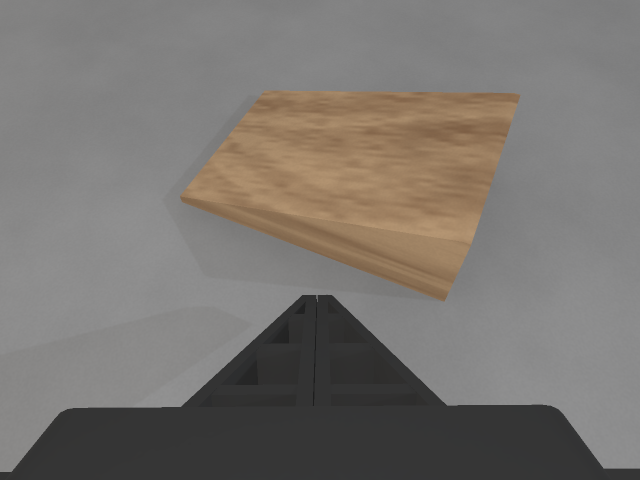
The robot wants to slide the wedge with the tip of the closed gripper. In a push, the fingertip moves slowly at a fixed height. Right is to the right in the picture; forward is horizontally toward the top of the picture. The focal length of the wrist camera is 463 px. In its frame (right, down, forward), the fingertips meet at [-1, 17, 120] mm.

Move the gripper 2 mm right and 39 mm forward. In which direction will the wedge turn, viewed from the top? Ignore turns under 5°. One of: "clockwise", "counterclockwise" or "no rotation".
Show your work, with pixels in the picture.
The push goes from [317, 306] to [323, 190].
In the picture, it goes mostly up.
The center of mass is at [376, 173]. Projected to the push's height, it's at [377, 169].
The push's line passes left of the center of mass.
Pushing up, left of the center of mass, turns it clockwise.
Answer: clockwise
